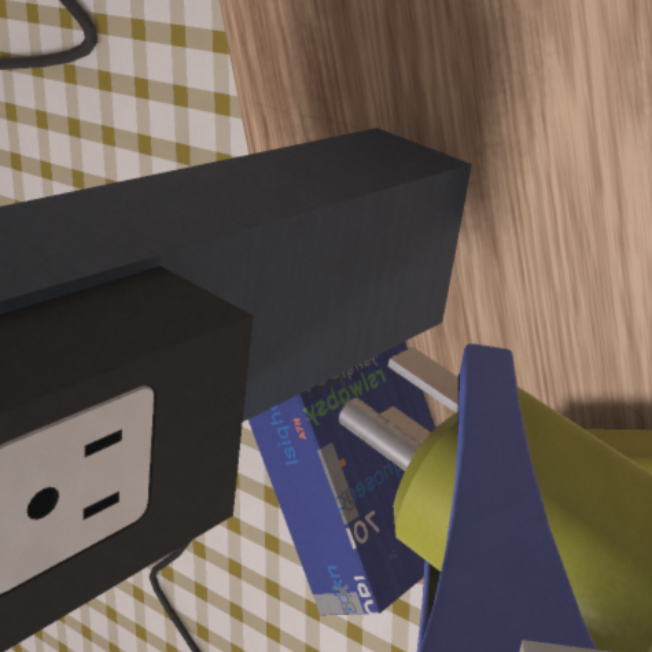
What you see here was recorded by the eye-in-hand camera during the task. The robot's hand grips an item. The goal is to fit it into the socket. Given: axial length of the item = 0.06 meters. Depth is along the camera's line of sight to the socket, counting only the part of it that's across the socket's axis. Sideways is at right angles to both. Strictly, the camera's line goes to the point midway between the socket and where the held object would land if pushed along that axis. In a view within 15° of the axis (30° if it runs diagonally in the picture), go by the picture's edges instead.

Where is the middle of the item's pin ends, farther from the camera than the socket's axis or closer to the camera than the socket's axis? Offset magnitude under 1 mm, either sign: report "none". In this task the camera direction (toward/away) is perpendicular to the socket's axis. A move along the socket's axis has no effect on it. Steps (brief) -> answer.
Tip at [369, 396], socket at [75, 487]
Gap along the axis ≈ 33.2 mm
Pushed straight in, it lands at [227, 318]
Its miss has a component of 26.4 px farther from the camera
Scale that way ≈ 3.77 px/mm
Offset = 26.4 / 3.77 = 7.0 mm
Answer: Farther
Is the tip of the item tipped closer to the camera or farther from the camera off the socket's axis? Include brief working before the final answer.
If it were straight, the item would be seen about 61° from end-on
It's seen about 67° from end-on
Its tail end leans 67 - 61 = 6° farther from the camera, so its tip points closer to the camera
Answer: Closer
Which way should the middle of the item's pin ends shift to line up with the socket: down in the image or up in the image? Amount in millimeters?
Down, 36.8 mm
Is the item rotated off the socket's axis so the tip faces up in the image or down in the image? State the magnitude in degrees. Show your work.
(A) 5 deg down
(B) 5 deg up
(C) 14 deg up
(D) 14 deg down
Tip at [369, 396]
50 mm back along its center line: [630, 580]
If it were straight, that would be at [643, 546]
The difference has a component of 32.5 px down in the image
At about 7.11 px/mm, that's 32.5 / 7.11 = 4.6 mm
Its tail end leans asin(4.6 / 50) = 5° that way, so its tip points up in the image
Answer: B
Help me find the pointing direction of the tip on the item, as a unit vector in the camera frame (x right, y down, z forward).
[-0.79, -0.48, 0.39]
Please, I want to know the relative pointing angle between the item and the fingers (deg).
56 deg
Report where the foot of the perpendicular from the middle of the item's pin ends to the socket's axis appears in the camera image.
[217, 591]
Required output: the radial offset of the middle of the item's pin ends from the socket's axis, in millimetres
37.4 mm
